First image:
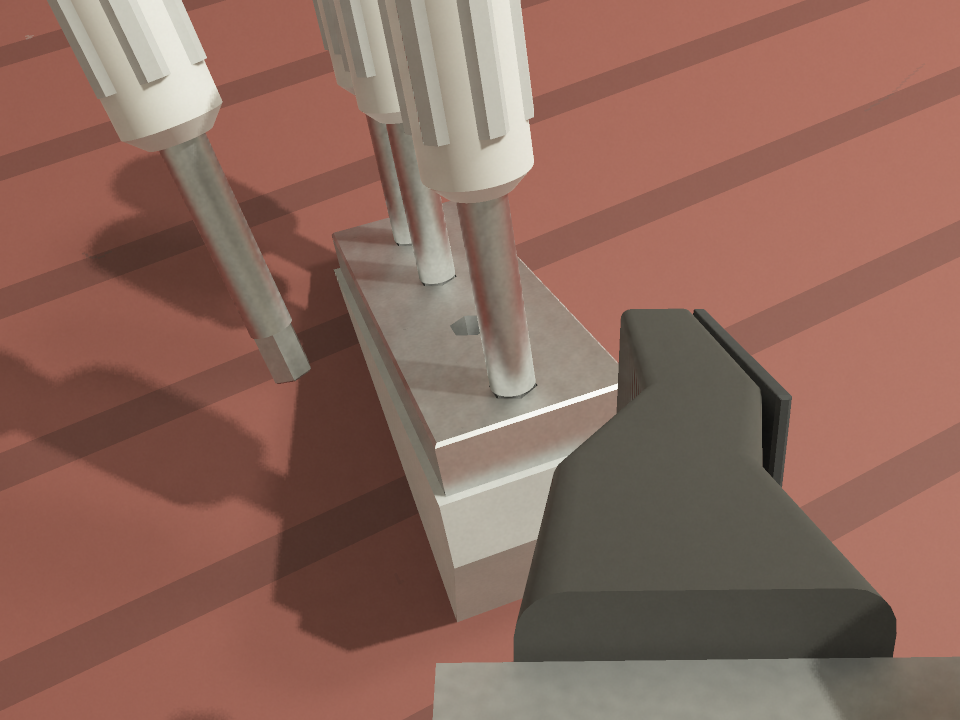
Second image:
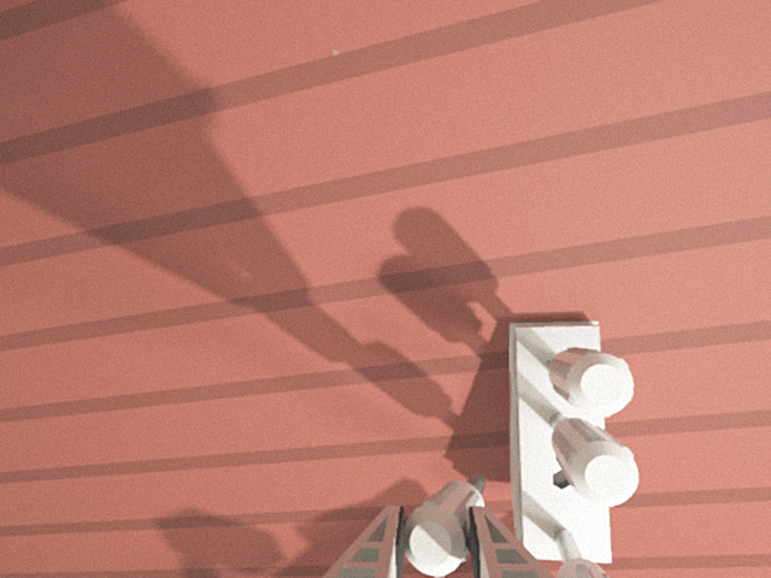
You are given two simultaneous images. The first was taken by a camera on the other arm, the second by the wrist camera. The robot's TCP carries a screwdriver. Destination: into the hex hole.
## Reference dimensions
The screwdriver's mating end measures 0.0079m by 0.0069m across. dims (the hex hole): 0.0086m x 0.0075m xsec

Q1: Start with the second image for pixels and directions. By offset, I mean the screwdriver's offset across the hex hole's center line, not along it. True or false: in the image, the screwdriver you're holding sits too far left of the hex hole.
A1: True
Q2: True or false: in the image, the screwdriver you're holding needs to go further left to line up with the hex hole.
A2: False
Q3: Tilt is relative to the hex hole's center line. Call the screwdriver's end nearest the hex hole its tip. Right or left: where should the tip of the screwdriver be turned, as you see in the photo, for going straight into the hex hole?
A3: left
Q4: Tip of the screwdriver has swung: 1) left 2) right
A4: 2
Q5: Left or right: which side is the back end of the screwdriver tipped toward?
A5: Left
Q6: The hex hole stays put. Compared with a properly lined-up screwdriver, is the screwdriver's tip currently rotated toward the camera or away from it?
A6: The tip is rotated 7.6° away from the camera.
